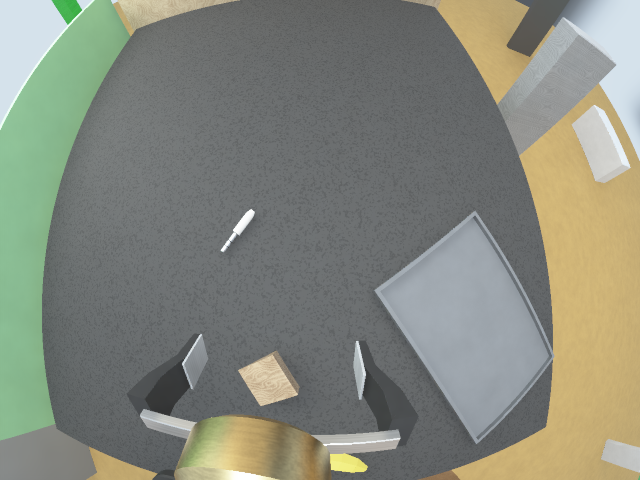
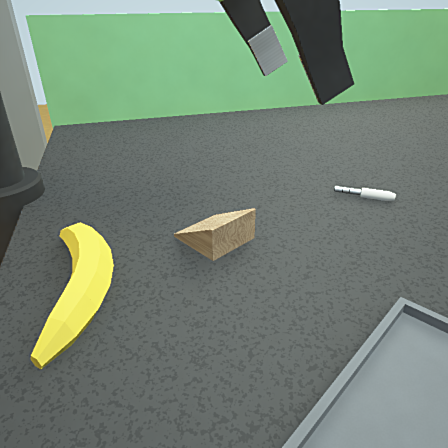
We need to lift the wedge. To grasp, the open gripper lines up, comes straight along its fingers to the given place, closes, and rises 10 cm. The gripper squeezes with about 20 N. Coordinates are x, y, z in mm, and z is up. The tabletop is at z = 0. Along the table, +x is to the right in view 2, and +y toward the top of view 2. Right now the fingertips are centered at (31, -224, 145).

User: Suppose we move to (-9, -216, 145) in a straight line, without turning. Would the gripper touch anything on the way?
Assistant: No
